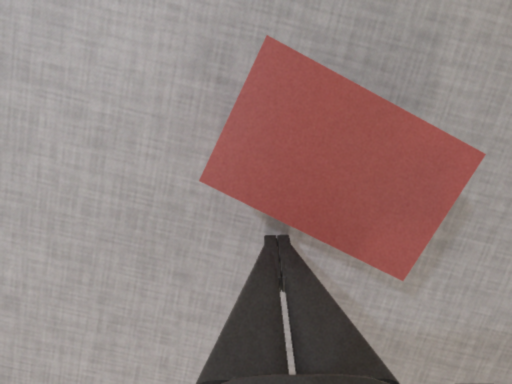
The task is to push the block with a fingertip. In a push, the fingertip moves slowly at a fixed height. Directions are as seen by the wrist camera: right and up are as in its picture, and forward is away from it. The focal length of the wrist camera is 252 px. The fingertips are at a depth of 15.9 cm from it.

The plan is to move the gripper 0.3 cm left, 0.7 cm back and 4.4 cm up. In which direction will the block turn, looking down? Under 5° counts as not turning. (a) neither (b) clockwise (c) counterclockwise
b

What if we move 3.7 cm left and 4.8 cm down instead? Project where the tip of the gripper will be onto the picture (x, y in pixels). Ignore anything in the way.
(218, 317)
